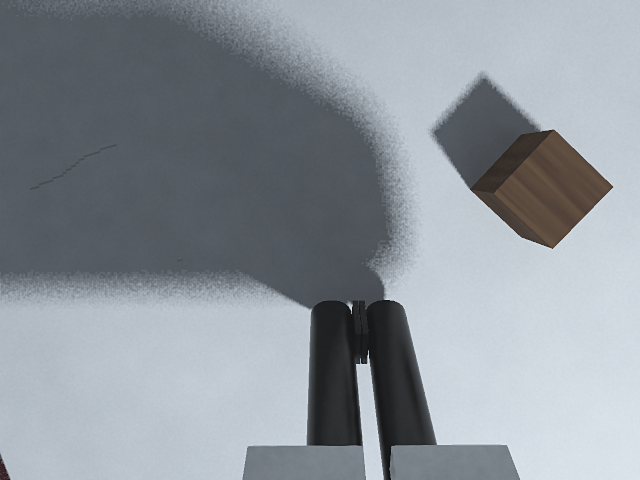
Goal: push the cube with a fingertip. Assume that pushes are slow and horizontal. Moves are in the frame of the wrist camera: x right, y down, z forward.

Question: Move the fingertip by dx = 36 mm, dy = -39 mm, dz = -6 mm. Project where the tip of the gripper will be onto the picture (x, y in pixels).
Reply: (483, 181)

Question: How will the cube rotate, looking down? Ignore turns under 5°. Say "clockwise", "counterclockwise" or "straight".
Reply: clockwise
